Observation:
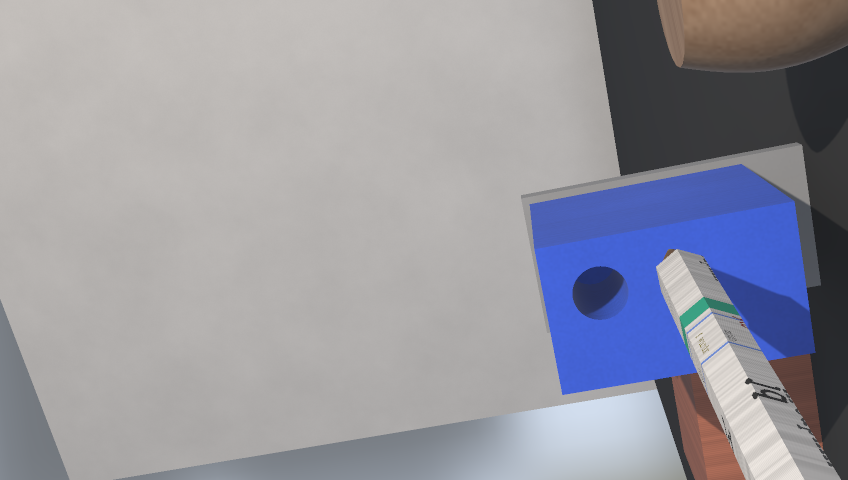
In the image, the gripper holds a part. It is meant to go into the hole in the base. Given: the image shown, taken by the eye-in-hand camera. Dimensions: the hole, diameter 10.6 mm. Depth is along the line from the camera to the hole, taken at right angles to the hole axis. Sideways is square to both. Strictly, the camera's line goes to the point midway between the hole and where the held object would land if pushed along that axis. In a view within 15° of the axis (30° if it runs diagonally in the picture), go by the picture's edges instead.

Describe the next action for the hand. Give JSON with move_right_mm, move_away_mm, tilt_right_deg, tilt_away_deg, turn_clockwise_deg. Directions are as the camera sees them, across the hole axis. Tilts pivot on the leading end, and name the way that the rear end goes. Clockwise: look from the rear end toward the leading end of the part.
{"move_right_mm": -14.7, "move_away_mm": 5.2, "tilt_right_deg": 1, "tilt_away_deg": -5, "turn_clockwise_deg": 0}

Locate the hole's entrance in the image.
(600,293)

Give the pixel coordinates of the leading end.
(670,251)

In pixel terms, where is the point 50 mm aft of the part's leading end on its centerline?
(732,368)

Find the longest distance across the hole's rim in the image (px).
56 px

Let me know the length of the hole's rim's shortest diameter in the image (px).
53 px

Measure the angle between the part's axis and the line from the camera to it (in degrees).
20°

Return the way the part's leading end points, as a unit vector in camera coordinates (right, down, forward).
[0.06, -0.30, 0.95]

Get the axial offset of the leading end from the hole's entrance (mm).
11 mm

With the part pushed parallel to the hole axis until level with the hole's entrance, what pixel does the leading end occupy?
(661,237)

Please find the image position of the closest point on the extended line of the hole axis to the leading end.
(605,309)

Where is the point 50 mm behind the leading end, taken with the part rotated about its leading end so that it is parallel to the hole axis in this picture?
(727,339)

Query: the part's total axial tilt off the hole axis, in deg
5°
